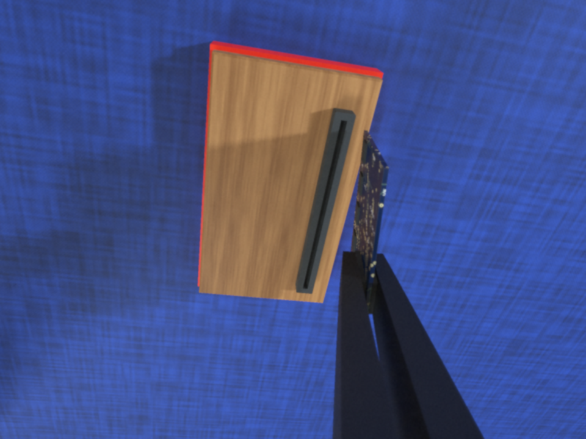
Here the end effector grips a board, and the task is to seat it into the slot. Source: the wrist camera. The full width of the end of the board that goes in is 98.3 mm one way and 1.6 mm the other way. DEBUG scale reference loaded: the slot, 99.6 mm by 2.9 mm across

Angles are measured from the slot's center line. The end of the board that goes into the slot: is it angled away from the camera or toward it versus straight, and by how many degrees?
Away from the camera, 9°

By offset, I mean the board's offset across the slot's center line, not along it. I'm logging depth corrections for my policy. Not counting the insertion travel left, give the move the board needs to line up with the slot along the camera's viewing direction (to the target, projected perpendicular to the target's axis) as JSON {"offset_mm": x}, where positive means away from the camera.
{"offset_mm": -7.0}

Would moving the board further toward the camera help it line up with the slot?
Yes

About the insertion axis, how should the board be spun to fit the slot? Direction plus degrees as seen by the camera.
CW 7°

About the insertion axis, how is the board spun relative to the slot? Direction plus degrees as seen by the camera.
CCW 7°

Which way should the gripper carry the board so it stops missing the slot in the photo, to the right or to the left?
It should carry it to the left.

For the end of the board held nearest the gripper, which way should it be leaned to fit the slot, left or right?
right

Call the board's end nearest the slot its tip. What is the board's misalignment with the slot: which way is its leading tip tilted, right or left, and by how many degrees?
Right, 5 degrees

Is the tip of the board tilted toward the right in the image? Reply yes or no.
yes
